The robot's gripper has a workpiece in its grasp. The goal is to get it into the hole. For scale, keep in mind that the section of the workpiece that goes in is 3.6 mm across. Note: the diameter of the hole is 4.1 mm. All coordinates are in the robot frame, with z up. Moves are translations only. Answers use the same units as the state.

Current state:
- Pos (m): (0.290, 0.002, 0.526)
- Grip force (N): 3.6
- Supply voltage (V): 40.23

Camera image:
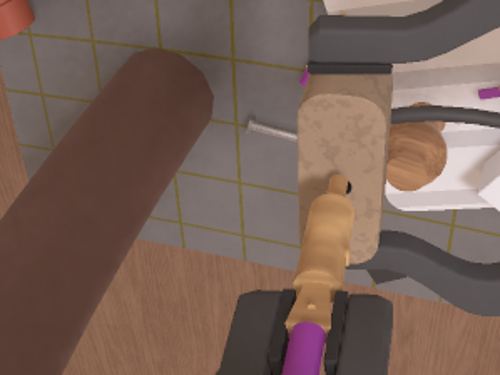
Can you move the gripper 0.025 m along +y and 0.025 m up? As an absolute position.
(0.290, 0.027, 0.551)

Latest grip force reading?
3.6 N
